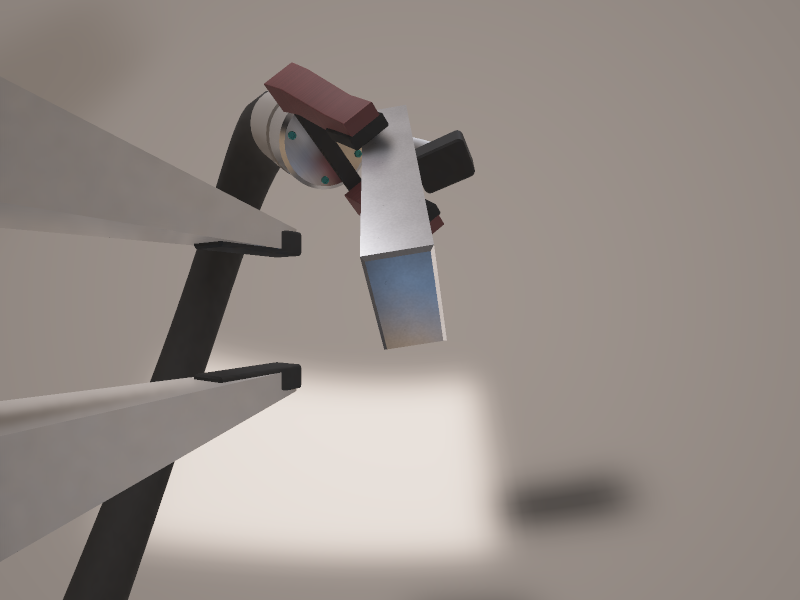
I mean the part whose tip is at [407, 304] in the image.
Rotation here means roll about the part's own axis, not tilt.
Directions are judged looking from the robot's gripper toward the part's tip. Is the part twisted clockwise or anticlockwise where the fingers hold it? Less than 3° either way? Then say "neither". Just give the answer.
anticlockwise

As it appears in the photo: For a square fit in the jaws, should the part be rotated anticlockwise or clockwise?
anticlockwise
